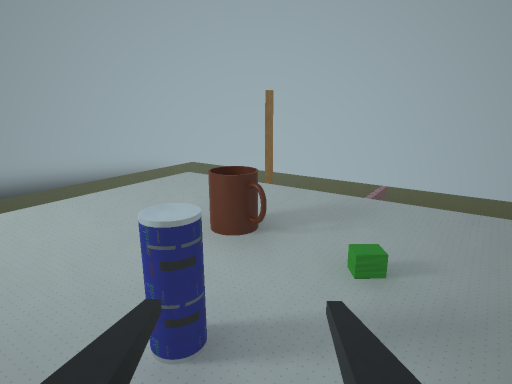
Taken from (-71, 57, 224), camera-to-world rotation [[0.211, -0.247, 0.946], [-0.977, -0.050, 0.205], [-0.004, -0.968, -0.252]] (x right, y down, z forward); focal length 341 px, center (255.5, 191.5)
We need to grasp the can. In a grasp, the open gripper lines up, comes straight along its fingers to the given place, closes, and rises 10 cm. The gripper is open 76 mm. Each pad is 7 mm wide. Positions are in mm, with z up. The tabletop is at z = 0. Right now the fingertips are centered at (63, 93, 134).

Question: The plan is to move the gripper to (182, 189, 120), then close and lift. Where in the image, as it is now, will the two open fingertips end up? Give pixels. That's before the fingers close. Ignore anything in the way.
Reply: (124, 228) and (212, 229)

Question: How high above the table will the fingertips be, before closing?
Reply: 120 mm

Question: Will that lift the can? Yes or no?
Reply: Yes
